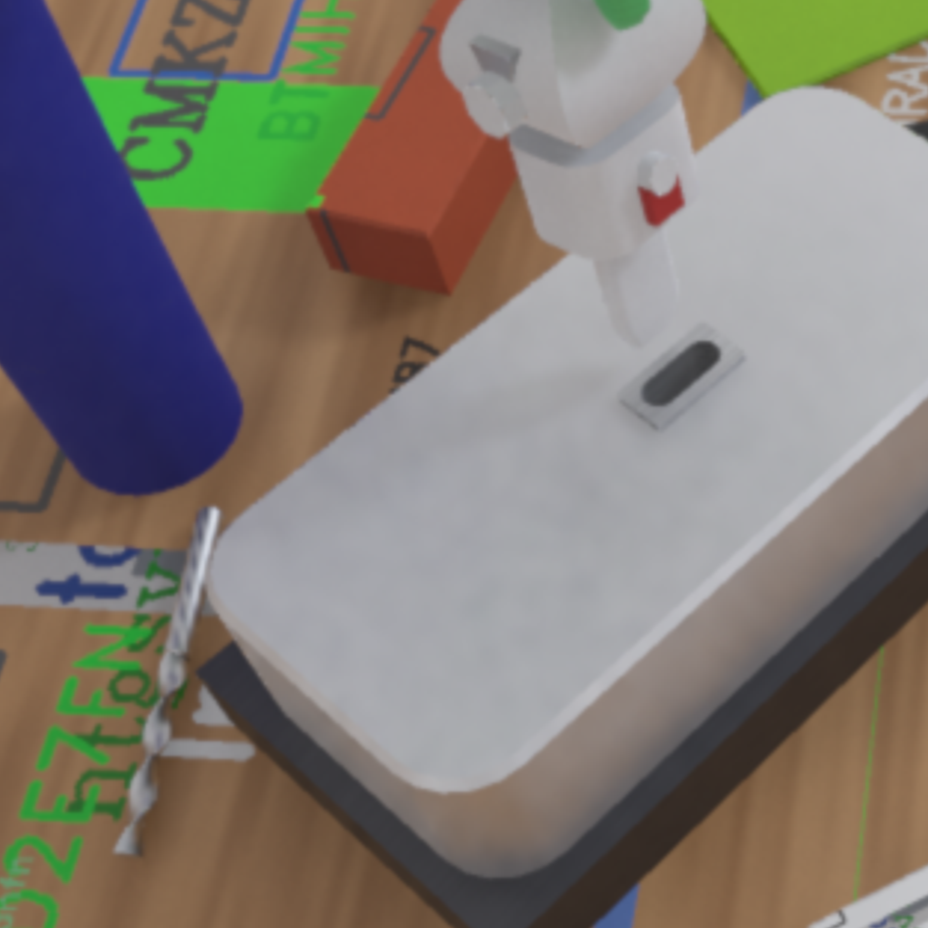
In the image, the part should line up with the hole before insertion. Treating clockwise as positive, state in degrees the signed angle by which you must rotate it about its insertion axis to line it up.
+5°

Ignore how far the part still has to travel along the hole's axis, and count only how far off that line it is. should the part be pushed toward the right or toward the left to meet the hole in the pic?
toward the right

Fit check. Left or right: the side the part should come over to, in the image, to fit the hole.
Right

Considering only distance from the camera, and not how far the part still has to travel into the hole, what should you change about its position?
Move it closer to the camera

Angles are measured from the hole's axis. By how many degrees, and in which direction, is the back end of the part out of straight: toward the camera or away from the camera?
11°, away from the camera

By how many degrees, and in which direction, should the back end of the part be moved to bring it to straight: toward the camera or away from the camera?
11°, toward the camera
